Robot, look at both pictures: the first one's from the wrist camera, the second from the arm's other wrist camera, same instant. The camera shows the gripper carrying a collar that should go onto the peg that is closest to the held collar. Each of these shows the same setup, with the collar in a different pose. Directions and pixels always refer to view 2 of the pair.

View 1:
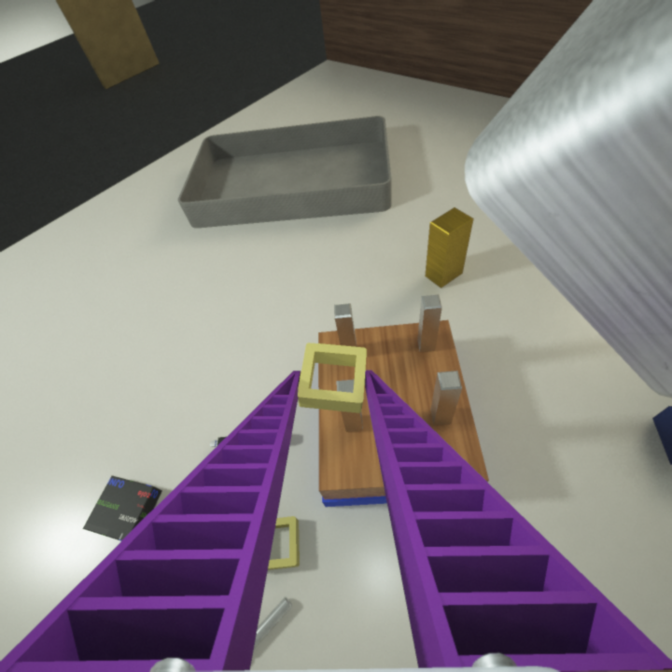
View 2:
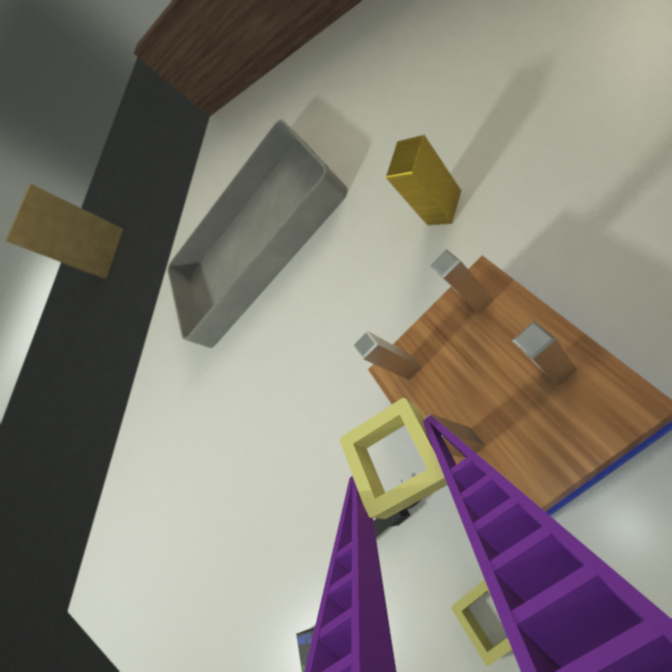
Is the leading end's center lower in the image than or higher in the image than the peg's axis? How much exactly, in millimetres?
Lower, 11.6 mm

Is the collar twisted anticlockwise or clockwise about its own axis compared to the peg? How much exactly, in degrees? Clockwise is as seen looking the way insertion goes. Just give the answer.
Clockwise, 7°

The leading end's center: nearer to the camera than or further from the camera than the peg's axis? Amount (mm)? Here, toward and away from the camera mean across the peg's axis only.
Nearer, 7.7 mm

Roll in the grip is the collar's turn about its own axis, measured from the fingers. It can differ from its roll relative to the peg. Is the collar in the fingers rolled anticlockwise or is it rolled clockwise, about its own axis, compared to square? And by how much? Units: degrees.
Clockwise, 6°
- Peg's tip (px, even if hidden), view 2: (427, 431)

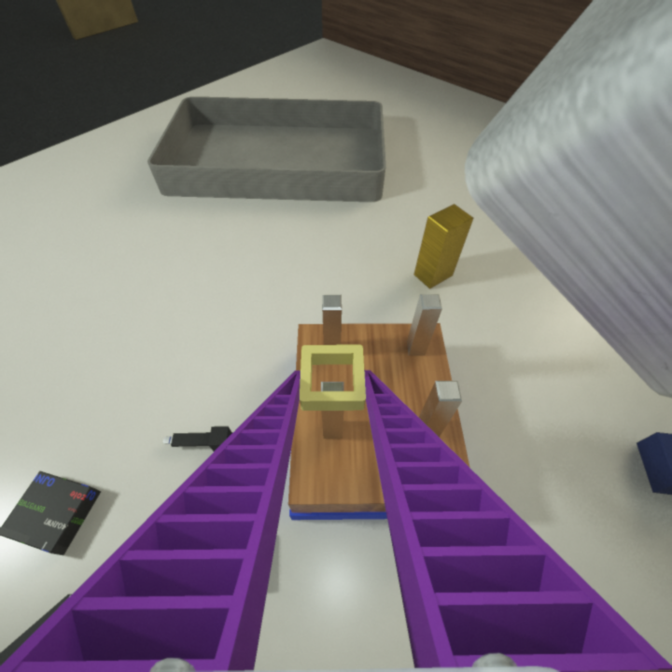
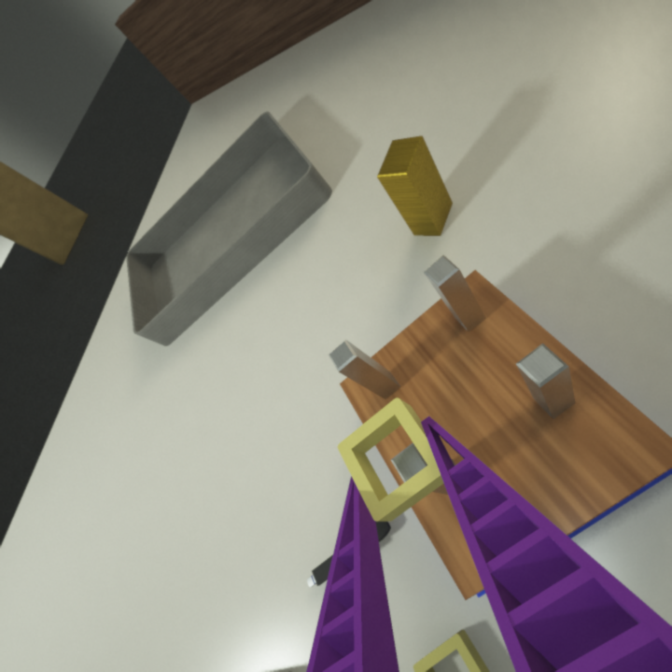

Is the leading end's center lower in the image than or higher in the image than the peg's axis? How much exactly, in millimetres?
0.0 mm

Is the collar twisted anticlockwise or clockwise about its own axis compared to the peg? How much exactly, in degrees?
0°

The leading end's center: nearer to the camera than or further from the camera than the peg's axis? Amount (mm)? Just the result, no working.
0.0 mm

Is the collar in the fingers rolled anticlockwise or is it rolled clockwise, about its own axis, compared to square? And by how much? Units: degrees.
0°
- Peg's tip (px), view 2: (409, 463)

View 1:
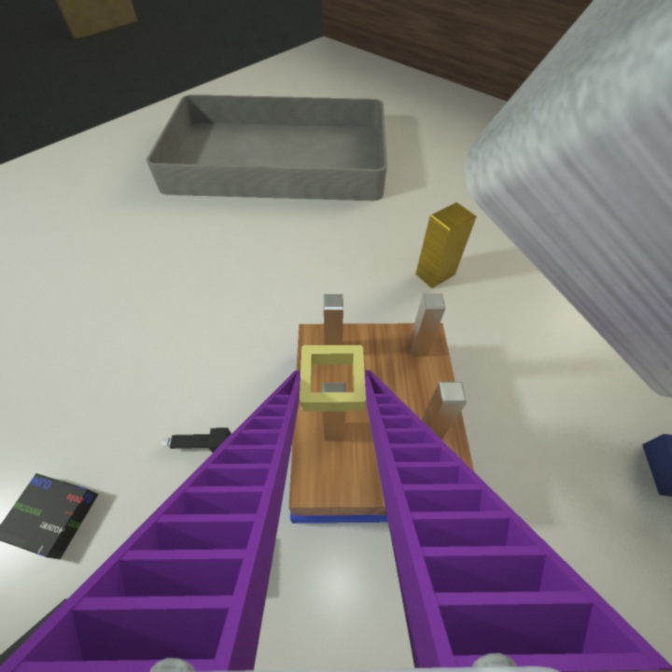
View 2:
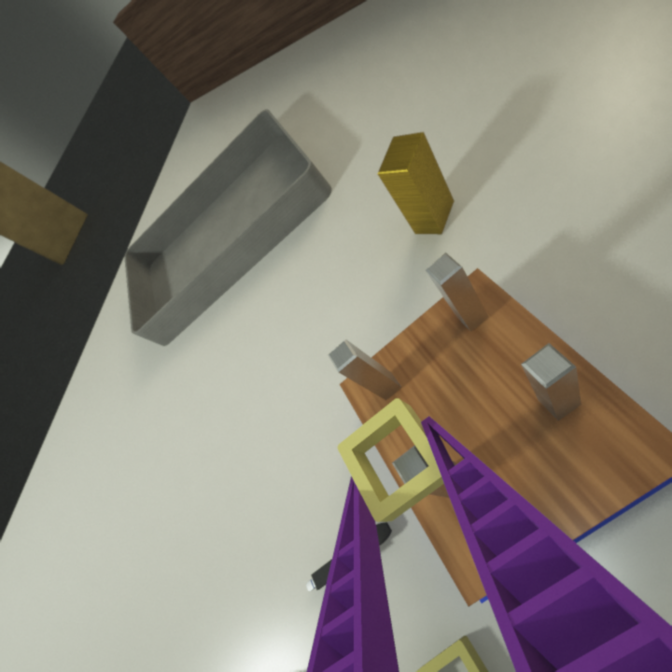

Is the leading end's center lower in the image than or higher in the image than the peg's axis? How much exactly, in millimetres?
Higher, 0.8 mm

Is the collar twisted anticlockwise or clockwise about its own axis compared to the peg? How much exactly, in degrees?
0°

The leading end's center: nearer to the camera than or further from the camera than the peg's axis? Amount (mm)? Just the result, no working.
Further, 2.1 mm

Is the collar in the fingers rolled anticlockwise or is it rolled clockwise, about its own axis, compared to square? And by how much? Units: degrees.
0°
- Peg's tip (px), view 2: (411, 466)

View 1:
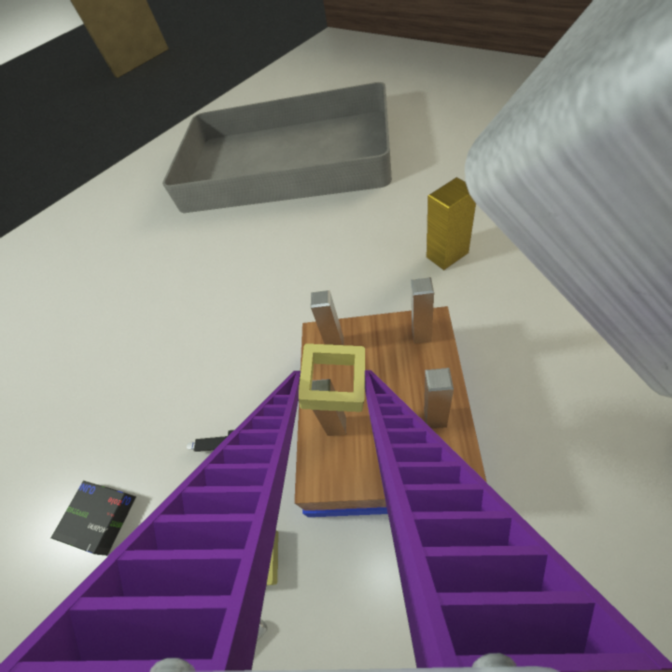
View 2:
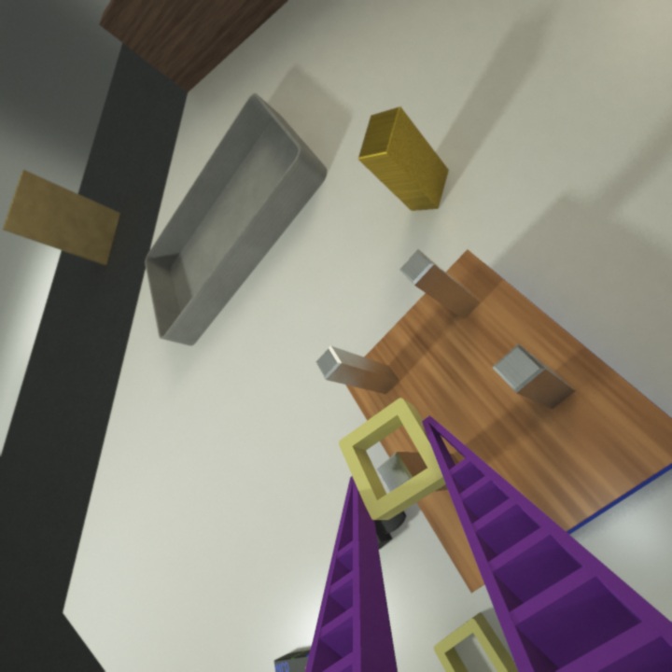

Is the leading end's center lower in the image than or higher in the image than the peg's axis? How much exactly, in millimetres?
Higher, 4.2 mm

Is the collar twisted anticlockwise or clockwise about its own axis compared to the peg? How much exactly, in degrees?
Clockwise, 4°

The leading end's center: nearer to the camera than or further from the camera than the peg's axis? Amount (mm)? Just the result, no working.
Nearer, 6.2 mm

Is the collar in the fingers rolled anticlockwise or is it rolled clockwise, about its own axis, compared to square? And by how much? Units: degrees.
Clockwise, 4°
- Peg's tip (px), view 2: (392, 473)
